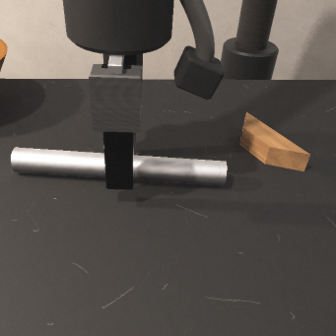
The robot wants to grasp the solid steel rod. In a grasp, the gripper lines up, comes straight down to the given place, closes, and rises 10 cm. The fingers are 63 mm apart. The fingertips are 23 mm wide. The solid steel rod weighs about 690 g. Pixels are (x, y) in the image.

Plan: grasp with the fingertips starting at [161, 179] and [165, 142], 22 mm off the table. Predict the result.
It slips out of the fingers as they lift.
